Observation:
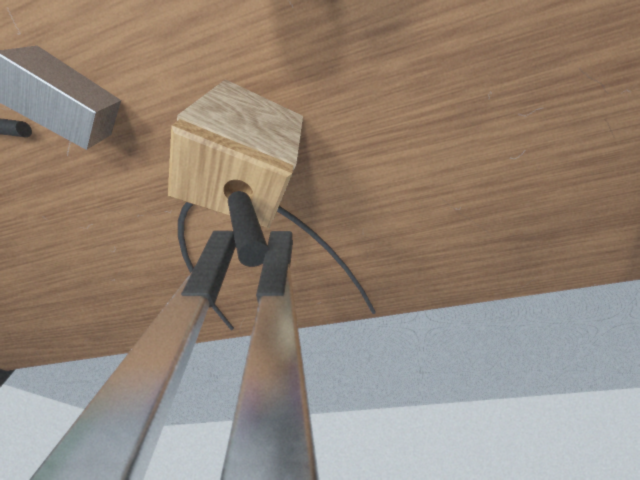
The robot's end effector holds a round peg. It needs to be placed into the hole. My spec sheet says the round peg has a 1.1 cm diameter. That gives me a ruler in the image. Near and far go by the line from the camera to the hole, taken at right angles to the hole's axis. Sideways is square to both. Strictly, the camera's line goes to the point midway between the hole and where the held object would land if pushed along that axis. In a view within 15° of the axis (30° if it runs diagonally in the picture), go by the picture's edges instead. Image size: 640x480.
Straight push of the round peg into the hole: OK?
No. Tilt the round peg's back end 14.6 degrees to the left and 16.4 degrees away from the viewer, pivoting on its tip. Move the round peg 2.0 mm to the left and 2.3 mm toward the viewer. Then slide it straight in.
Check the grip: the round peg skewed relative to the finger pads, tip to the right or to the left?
left
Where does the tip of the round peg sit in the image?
(239, 201)
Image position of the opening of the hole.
(238, 192)
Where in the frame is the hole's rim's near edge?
(243, 181)
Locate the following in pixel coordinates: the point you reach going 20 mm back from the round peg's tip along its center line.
(244, 221)
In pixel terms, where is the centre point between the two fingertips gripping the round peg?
(253, 237)
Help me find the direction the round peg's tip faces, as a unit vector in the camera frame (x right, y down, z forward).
[-0.36, -0.54, 0.76]
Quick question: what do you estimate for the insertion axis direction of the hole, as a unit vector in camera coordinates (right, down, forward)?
[-0.01, -0.68, 0.74]
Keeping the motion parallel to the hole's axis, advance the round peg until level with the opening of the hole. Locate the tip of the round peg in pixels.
(241, 197)
